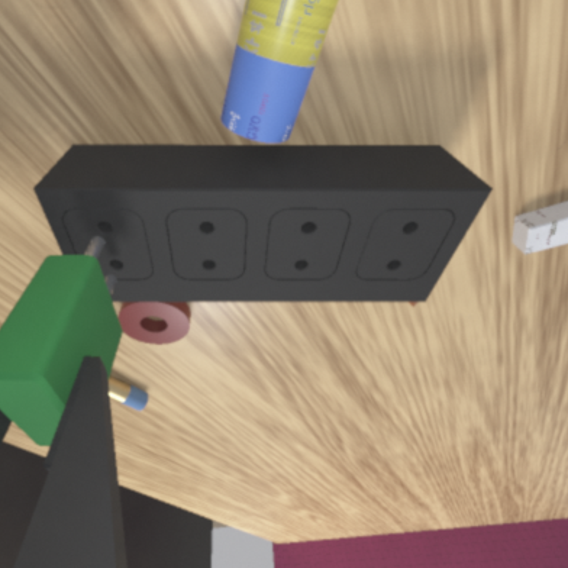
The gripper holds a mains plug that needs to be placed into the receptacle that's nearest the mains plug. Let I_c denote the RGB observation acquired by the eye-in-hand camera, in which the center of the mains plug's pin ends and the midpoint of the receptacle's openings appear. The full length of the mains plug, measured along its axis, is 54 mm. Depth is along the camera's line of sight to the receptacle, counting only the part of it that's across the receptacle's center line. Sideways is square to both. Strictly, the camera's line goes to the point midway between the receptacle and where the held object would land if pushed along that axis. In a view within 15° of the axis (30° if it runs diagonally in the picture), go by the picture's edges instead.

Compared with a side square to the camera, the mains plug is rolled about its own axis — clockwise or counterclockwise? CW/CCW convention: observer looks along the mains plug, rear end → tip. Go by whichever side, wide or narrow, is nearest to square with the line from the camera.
Counterclockwise

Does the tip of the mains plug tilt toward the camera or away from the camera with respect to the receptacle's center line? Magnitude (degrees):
0.1° toward

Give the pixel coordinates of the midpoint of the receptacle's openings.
(110, 247)

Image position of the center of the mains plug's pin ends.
(105, 259)

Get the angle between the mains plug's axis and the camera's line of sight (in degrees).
47.9

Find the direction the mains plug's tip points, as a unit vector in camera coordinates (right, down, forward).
[0.00, -0.63, 0.78]

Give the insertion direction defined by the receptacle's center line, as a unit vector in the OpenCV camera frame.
[0.00, -0.63, 0.78]

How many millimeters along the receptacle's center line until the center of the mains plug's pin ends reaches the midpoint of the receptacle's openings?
6.7 mm

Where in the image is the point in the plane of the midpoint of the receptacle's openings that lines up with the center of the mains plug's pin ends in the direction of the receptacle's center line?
(110, 247)
